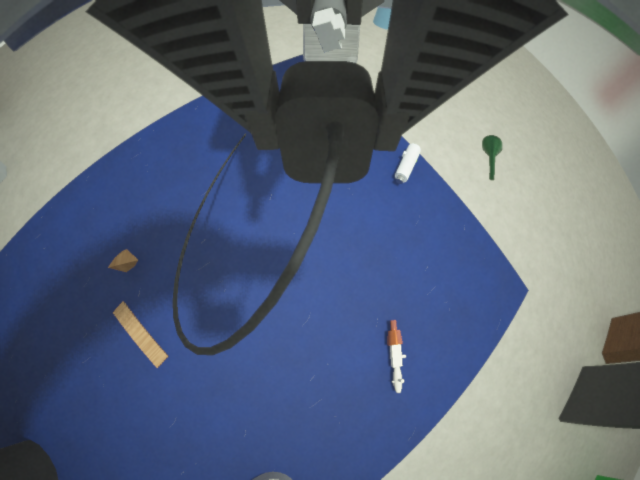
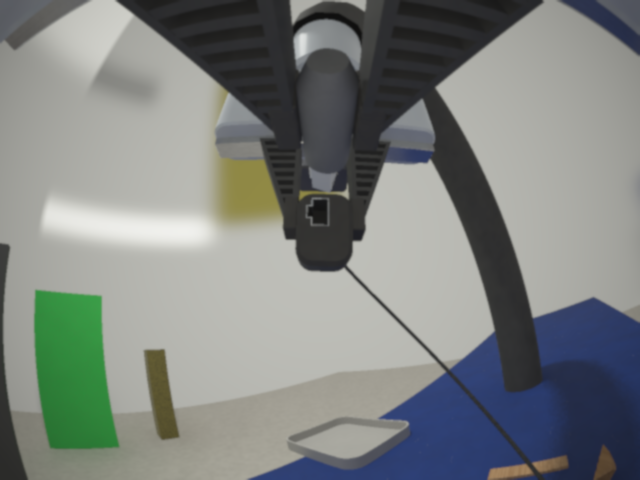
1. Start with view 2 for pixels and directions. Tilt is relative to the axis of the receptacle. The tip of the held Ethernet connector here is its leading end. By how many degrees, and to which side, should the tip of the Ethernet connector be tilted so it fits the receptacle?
2° to the left
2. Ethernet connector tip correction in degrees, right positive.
-2
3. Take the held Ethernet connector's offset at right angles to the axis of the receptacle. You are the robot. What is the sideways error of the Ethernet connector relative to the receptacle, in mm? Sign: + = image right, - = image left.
+2 mm
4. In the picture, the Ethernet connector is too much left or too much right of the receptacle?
Too much right
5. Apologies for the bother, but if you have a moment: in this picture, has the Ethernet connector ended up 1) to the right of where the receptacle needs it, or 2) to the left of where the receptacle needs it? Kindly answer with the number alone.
1
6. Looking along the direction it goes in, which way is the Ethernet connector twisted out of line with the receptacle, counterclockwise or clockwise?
It's twisted 19° clockwise out of line.
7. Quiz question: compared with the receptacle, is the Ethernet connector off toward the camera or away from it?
Away from it
